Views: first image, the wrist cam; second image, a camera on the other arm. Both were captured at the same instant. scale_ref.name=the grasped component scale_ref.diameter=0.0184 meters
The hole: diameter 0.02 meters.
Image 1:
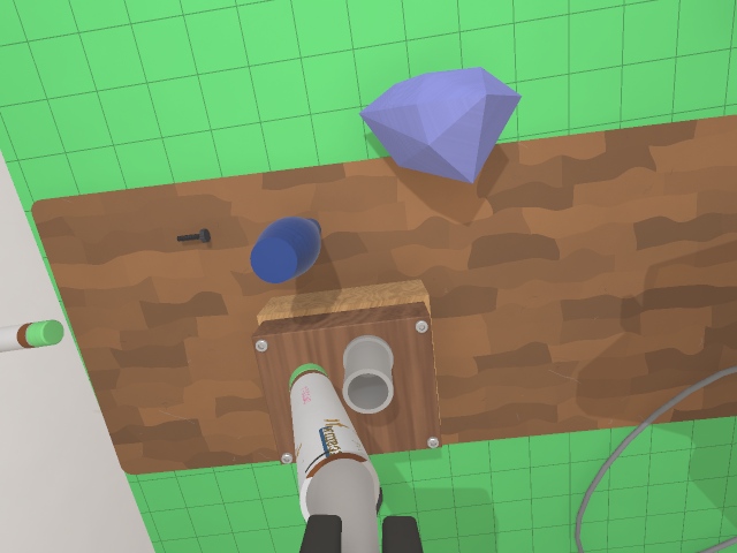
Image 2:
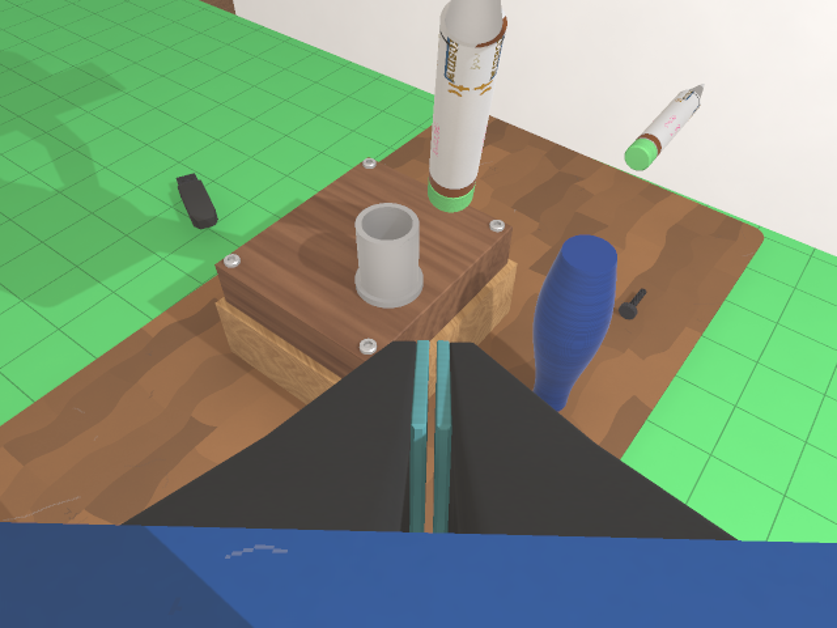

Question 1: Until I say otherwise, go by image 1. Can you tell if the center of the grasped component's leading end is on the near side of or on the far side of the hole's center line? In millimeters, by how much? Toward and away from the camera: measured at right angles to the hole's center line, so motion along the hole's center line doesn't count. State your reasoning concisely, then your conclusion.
Image 1: leading end at (308, 382), hole at (368, 391)
Image 2: leading end at (450, 193), hole at (387, 223)
Let g be the gap along the axis, d the offset away from image 1's camera, and s the offset to the right in image 1
s ≈ -28.9 mm
In image 1 it looks -4.0 mm out along the axis: 0.56 g + 0.82 d + 0.12 s = -4.0
In image 2 it looks 11.1 mm out along the axis: 0.76 g + 0.54 d - 0.35 s = 11.1
Solving: g = 3.4 mm, d = -3.0 mm
Final answer: 3.0 mm to the near side
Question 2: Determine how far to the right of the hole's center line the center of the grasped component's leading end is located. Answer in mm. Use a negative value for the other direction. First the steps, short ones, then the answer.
Leading end at (308, 382), hole at (368, 391)
Gap along the axis ≈ 3.2 mm
Pushed straight in, it lands at (310, 378)
Its miss has a component of 59.2 px left
Scale that way ≈ 2.05 px/mm
Offset = 59.2 / 2.05 = 28.9 mm
Final answer: -28.9
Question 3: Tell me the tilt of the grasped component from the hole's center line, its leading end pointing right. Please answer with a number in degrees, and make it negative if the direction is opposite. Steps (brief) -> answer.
Leading end at (308, 382)
50 mm back along its center line: (320, 424)
If it were straight, that would be at (284, 465)
The difference has a component of 30.1 px right
At about 2.96 px/mm, that's 30.1 / 2.96 = 10.2 mm
Its rear end leans asin(10.2 / 50) = 12° that way, so its leading end points left
Final answer: -12
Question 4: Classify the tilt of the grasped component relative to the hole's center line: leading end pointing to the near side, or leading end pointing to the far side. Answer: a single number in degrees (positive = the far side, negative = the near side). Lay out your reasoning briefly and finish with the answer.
If it were straight, the grasped component would be seen about 34° from end-on
It's seen about 16° from end-on
Its rear end leans 34 - 16 = 18° to the near side, so its leading end points to the far side
Final answer: +18
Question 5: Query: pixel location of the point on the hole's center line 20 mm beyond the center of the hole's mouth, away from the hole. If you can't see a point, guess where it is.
(367, 418)
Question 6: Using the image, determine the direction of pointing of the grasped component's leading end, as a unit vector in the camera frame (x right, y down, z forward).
[-0.25, 0.03, 0.97]
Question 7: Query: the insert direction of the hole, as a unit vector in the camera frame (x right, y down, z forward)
[0.00, -0.25, 0.97]
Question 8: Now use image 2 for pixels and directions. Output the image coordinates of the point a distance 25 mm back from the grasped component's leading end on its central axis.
(455, 157)
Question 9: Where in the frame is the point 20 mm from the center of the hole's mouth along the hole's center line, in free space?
(385, 181)
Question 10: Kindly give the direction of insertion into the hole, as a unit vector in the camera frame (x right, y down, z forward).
[-0.02, 0.66, 0.75]
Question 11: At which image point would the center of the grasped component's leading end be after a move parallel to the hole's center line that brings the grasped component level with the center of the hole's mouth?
(449, 199)
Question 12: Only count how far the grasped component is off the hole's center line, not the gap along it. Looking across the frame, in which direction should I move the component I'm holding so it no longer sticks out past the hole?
To the left.
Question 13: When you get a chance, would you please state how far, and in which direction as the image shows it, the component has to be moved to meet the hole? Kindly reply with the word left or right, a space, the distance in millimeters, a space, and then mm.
left 24.8 mm
